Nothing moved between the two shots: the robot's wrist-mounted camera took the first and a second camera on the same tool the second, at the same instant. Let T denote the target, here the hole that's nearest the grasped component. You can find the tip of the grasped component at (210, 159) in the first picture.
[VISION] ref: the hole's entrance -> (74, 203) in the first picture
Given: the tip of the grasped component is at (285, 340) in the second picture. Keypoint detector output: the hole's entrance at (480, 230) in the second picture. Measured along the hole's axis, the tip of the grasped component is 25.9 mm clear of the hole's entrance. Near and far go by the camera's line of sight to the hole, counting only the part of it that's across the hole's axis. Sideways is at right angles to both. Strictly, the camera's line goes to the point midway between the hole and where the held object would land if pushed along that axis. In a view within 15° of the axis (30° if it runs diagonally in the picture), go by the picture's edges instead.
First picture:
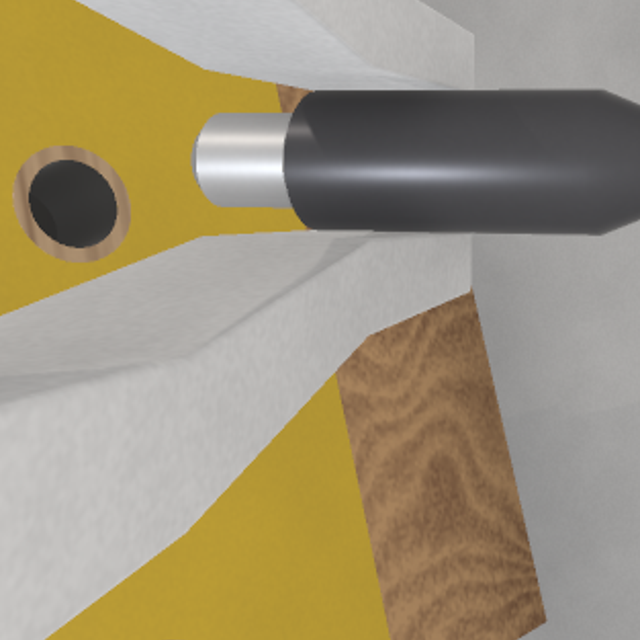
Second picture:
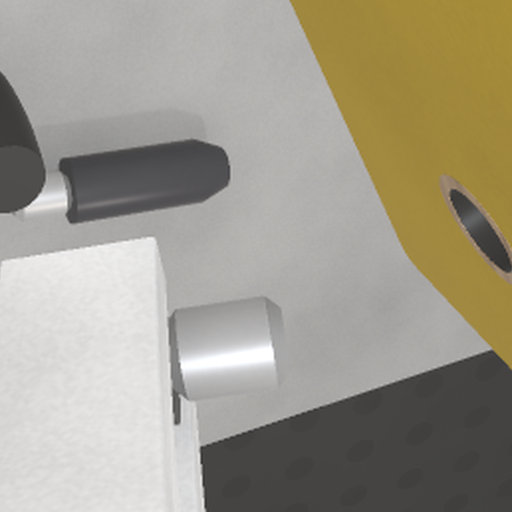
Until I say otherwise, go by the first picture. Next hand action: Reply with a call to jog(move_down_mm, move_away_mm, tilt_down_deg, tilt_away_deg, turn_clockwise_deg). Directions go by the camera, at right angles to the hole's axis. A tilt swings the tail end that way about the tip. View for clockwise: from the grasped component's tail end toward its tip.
jog(-1.8, -0.3, -21, -13, 0)
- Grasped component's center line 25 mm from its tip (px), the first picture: (408, 161)
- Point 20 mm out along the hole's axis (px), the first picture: (170, 160)
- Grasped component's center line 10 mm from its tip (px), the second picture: (202, 352)
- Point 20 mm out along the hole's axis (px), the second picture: (335, 325)
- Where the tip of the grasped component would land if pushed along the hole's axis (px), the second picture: (472, 217)
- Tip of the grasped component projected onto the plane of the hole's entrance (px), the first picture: (83, 215)
